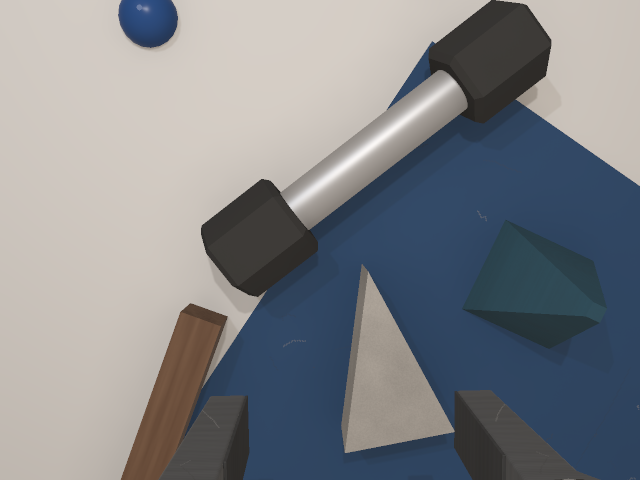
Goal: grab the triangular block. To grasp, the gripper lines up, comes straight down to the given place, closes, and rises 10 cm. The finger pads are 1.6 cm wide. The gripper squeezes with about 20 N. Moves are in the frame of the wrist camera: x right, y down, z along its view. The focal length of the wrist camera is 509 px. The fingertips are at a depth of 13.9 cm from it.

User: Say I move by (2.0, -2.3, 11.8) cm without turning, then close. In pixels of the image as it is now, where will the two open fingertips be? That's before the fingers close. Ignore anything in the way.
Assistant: (321, 293) and (432, 291)

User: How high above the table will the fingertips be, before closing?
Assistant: 2.8 cm

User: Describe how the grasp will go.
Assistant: It's held firmly, and lifts cleanly.

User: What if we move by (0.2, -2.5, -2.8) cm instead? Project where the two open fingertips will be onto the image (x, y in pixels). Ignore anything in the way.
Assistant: (239, 356) and (497, 350)

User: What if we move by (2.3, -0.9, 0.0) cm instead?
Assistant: (332, 389) and (537, 385)

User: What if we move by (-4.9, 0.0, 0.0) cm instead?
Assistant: (68, 424) and (275, 419)

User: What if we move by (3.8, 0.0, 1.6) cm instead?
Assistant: (383, 405) and (566, 401)

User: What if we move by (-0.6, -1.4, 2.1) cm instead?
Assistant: (239, 354) and (417, 351)

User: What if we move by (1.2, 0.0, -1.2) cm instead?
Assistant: (292, 441) and (516, 435)

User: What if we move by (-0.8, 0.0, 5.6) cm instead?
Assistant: (248, 370) and (394, 367)
